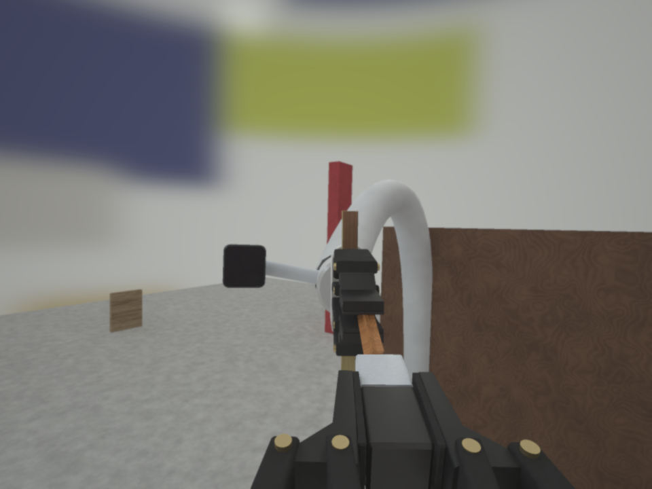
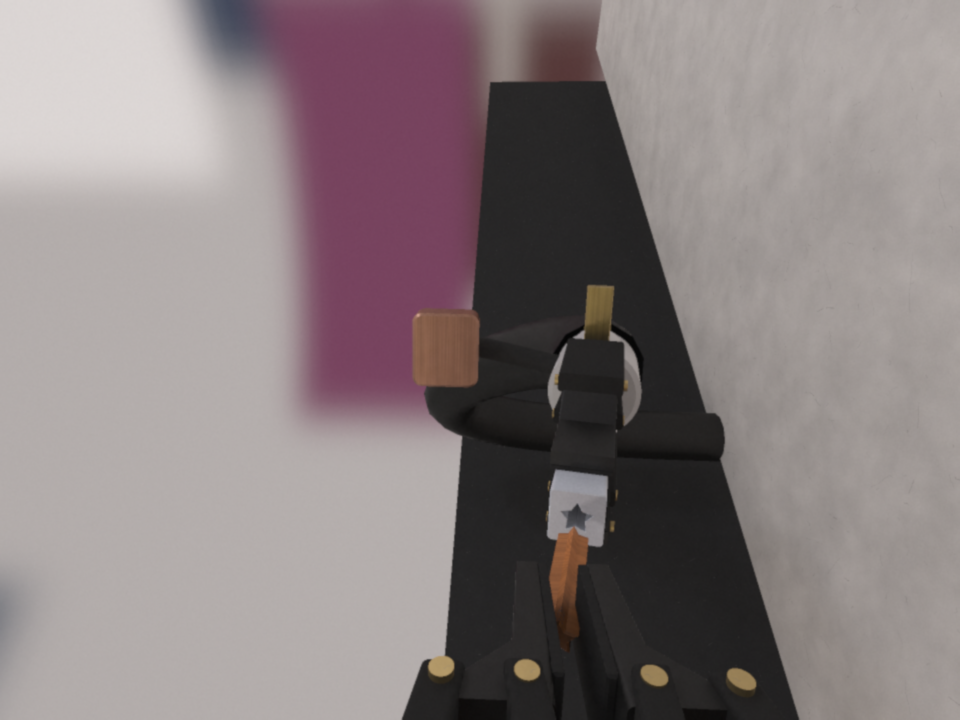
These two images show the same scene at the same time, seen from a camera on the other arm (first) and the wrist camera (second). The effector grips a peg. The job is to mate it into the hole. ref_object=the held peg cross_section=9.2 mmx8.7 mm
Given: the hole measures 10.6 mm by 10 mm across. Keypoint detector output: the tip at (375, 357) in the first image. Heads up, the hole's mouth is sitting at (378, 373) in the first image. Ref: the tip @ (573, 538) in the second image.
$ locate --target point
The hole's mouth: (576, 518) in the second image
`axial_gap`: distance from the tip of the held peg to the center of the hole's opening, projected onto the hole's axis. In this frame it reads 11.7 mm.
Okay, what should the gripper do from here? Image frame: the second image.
It's lined up and straight, so guide it straight in.
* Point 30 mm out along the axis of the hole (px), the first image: (369, 336)
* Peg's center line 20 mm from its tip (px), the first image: (370, 334)
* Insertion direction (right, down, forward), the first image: [-0.01, 0.25, -0.97]
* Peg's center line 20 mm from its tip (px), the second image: (567, 580)
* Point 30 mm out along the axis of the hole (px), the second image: (568, 575)
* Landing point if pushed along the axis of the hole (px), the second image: (576, 518)
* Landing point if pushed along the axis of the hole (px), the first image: (378, 373)
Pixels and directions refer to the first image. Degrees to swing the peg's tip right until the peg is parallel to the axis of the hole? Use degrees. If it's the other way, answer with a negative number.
0
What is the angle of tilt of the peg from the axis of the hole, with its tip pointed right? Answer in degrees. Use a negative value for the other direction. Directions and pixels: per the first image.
0
